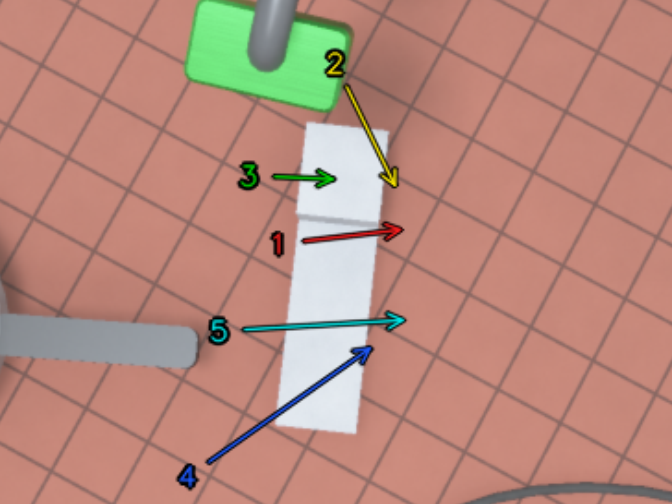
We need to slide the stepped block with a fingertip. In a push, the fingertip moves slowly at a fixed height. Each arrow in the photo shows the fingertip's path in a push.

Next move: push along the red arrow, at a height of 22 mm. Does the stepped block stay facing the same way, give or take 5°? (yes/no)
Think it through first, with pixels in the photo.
The push goes from (304, 241) to (400, 229).
In the photo, it goes mostly right.
The center of mass is at (336, 238).
The push's line passes through the center of mass.
Pushing right, through the center of mass, slides it with almost no turn.
Answer: yes
